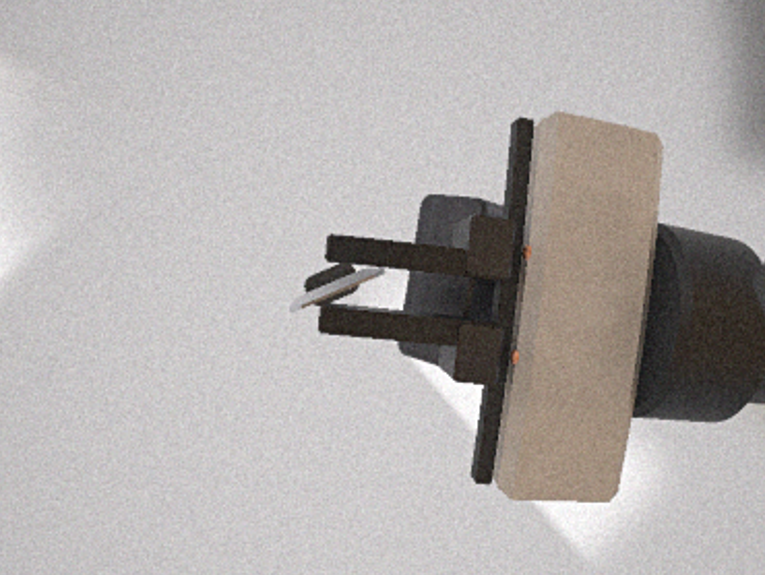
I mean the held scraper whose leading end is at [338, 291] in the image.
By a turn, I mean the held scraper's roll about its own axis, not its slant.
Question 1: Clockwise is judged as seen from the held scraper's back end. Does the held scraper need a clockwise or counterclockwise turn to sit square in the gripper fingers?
counterclockwise

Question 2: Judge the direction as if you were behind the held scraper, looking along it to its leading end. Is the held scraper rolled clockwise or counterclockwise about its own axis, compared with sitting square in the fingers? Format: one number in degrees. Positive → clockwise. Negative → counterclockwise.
+29
